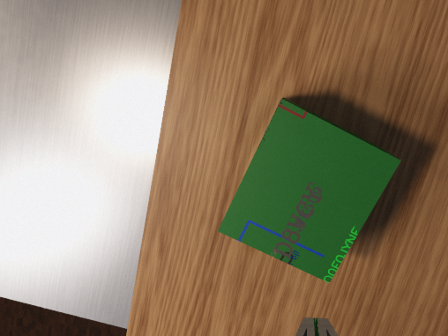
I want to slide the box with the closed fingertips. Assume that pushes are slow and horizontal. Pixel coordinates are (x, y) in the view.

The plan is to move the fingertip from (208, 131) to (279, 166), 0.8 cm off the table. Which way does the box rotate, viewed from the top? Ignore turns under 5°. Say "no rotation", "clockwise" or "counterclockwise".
no rotation
